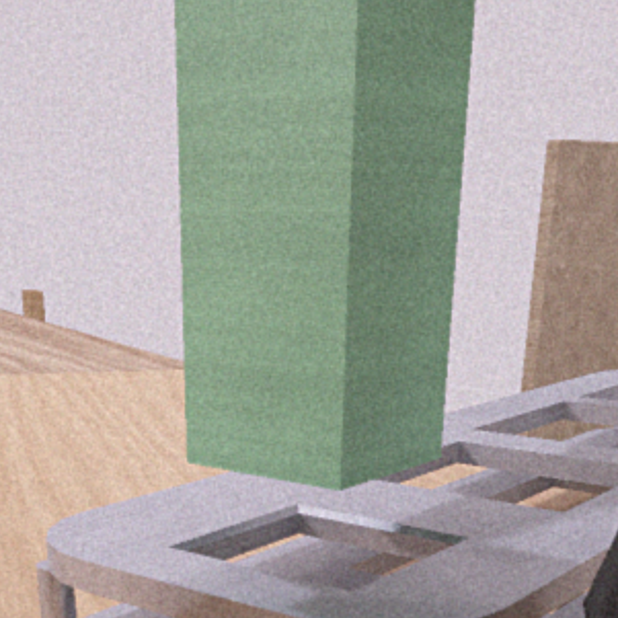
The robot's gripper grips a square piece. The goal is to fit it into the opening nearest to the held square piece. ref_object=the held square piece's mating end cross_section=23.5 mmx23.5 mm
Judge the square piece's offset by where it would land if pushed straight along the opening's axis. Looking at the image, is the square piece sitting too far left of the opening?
Yes
